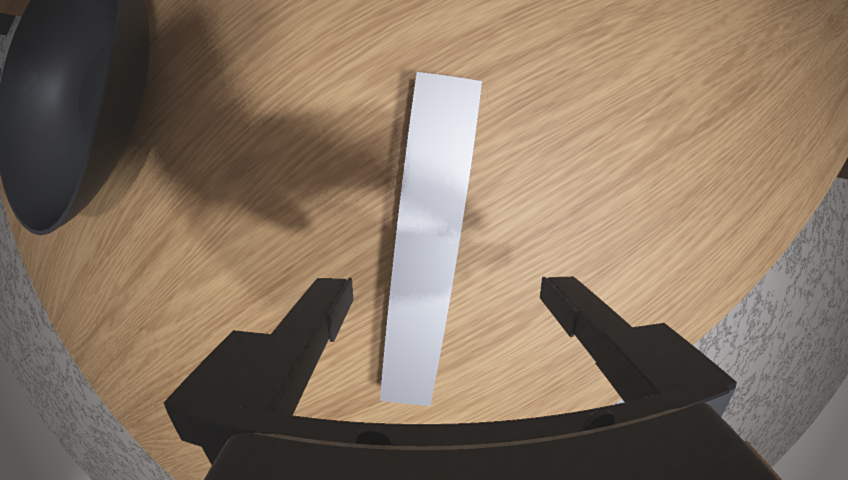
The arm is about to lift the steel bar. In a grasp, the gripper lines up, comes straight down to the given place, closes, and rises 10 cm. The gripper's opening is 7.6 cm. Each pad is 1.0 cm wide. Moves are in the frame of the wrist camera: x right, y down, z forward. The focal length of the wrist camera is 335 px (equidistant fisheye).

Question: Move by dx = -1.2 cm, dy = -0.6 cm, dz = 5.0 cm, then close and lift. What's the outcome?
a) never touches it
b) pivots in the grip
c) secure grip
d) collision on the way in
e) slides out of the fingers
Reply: c

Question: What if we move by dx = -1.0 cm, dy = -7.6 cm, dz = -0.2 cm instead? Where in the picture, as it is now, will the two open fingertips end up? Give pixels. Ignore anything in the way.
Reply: (331, 103) and (513, 103)

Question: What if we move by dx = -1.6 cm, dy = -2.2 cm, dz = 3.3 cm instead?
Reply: (335, 234) and (488, 233)
